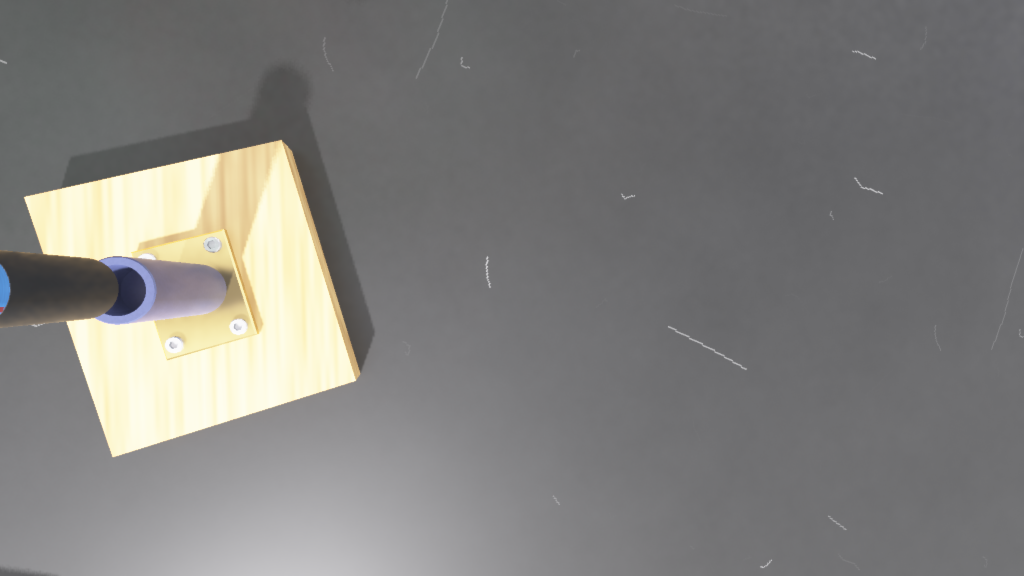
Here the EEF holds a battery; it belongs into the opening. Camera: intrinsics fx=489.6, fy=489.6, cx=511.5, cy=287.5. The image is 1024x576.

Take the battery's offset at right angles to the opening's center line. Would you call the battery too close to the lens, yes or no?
Yes
